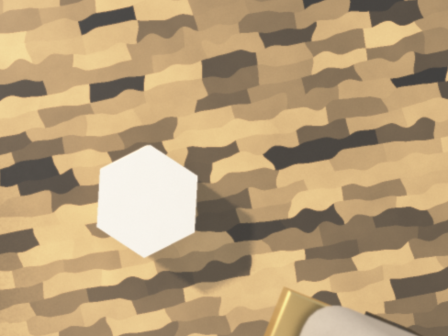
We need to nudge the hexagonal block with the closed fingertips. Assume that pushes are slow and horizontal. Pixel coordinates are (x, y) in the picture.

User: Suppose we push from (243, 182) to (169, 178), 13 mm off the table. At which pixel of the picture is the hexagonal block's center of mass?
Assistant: (145, 198)

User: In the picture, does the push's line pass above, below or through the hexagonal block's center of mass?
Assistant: Above it

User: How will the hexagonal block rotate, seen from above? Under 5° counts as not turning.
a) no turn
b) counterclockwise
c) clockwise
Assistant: b
